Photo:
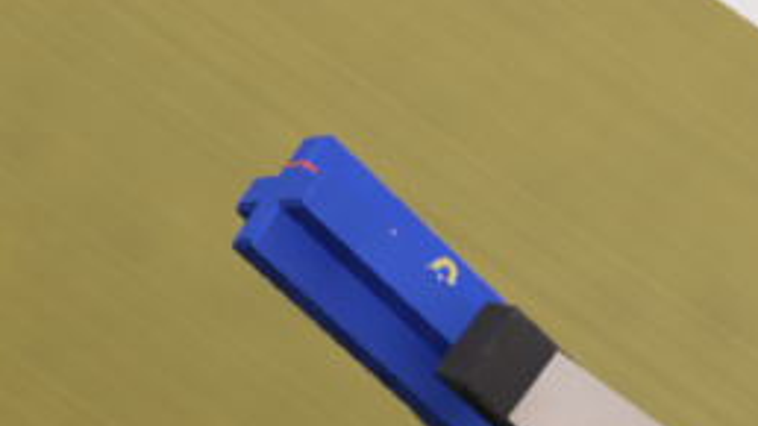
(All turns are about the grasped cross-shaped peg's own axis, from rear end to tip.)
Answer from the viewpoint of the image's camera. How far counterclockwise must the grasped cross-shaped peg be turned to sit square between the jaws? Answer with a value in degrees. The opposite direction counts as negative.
-8

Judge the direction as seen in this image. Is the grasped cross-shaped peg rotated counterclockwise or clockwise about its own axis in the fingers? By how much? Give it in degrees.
counterclockwise, 8 degrees
